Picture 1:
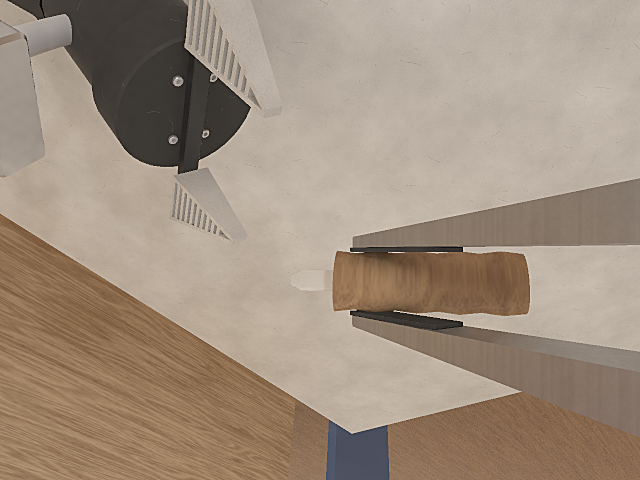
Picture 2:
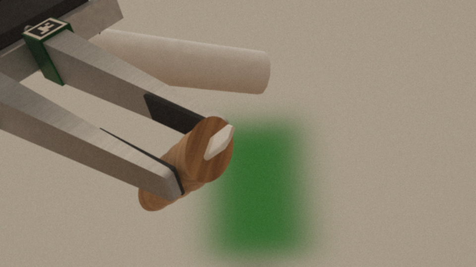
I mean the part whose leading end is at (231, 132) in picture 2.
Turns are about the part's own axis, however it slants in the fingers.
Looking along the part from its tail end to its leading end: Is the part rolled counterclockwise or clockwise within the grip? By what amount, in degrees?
clockwise, 25°
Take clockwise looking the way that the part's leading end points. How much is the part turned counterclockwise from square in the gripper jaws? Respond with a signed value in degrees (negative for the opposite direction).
-25
